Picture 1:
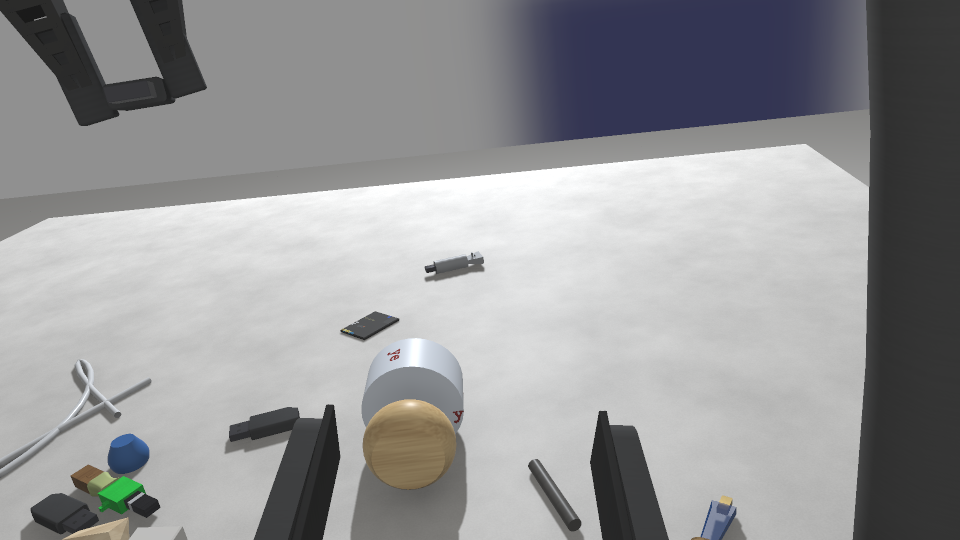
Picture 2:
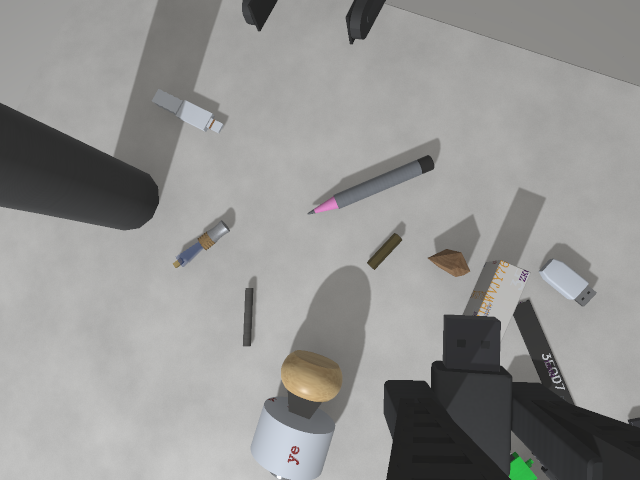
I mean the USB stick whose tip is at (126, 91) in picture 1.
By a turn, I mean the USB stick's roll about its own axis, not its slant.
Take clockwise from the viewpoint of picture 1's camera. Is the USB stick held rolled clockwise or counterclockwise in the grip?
clockwise
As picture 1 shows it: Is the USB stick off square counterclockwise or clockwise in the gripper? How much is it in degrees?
clockwise, 8°
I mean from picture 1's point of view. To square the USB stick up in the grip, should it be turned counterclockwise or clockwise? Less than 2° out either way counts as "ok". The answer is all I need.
counterclockwise
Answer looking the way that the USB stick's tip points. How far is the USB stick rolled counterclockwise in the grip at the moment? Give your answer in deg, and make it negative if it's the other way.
8
